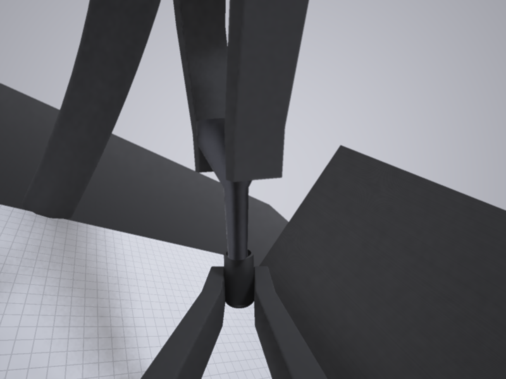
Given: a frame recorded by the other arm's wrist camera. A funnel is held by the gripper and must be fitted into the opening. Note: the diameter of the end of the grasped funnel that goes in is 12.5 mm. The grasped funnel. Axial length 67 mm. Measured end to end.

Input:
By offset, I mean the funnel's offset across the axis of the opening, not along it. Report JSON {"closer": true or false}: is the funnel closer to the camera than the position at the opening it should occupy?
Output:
{"closer": true}
